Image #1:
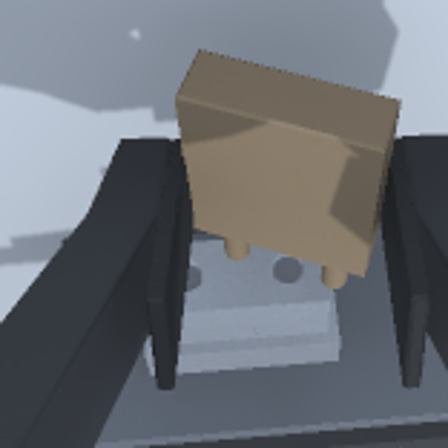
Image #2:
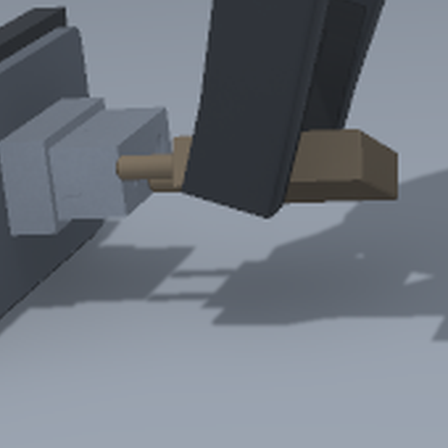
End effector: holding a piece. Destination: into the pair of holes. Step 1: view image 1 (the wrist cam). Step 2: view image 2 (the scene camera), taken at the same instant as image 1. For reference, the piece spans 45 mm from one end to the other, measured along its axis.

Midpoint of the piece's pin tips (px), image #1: x=285, y=265
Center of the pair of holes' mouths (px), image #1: x=237, y=272
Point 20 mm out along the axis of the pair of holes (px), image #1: x=231, y=210
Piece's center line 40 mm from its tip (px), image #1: x=287, y=122
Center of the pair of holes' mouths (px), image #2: x=146, y=160
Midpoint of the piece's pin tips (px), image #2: x=135, y=174
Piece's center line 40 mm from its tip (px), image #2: x=350, y=166
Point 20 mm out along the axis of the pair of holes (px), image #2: x=252, y=156
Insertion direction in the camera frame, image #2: [-0.99, 0.04, 0.13]
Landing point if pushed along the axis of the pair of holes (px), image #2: x=133, y=174
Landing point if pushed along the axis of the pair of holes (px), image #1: x=285, y=265

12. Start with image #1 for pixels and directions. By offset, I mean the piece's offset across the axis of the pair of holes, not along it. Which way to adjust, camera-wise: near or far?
Near.

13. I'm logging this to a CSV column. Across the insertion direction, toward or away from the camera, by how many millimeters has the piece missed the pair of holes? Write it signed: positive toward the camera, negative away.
-0.8

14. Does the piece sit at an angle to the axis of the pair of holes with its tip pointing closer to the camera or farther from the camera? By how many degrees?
0°

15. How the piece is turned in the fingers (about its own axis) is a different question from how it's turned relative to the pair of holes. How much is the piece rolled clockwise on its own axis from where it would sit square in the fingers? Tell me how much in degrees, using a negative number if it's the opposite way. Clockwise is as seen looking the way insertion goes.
18

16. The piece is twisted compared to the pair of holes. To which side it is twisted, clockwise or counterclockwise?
Clockwise

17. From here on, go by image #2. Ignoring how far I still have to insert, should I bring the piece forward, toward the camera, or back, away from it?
I should bring it back.
